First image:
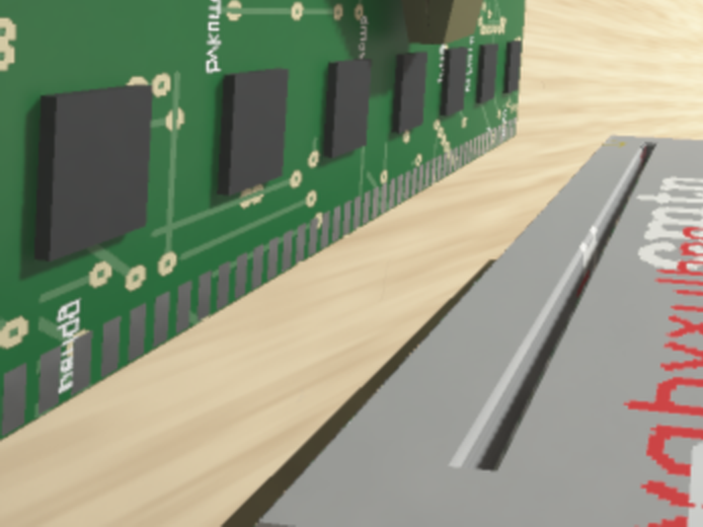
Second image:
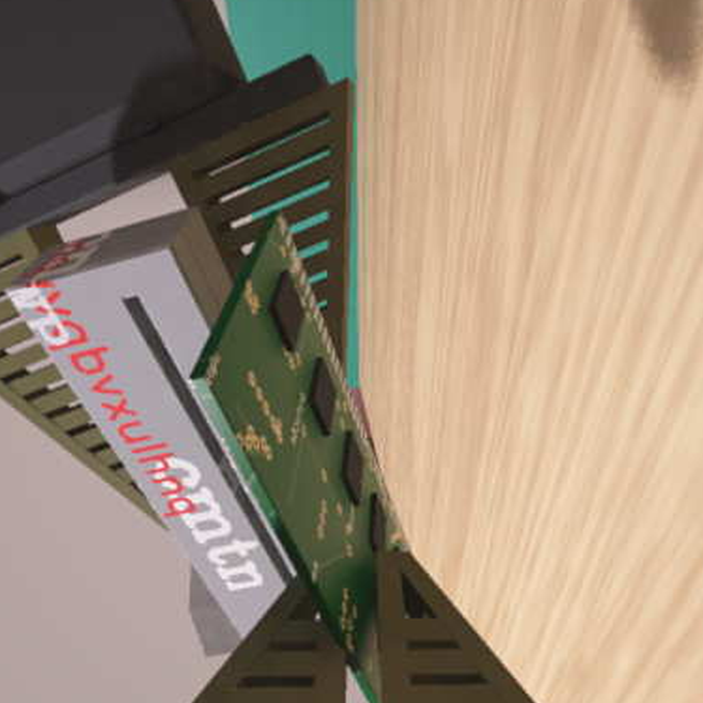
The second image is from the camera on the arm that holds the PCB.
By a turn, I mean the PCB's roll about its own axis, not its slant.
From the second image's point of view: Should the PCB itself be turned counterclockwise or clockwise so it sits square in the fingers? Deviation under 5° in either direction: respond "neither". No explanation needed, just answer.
Clockwise

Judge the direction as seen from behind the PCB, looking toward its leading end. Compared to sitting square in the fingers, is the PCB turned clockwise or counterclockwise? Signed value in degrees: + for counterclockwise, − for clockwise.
16

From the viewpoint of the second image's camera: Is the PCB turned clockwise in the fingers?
No
